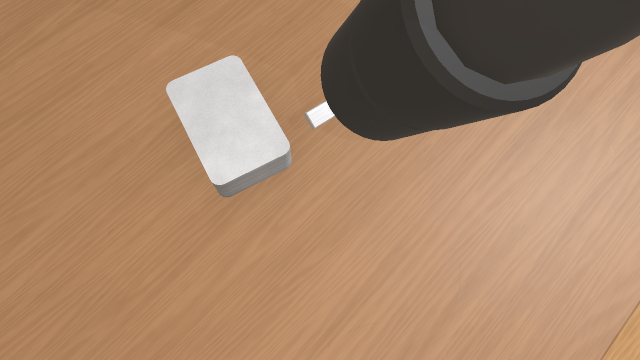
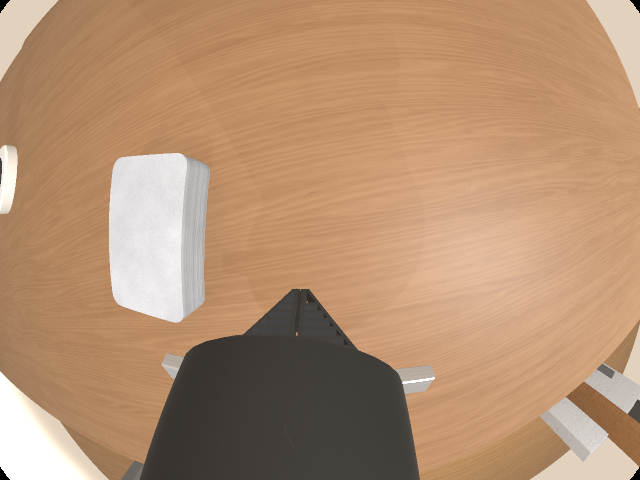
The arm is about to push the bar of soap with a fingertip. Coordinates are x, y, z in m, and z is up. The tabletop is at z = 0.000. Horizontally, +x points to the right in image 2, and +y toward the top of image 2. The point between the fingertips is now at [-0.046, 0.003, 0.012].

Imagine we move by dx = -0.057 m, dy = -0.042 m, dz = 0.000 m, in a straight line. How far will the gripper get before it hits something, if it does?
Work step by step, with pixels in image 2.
Path of the gripper's tip: [301, 294] to [203, 358]
Height above the table: 0.012 m to 0.012 m
Nothing is in the way.
Answer: All the way
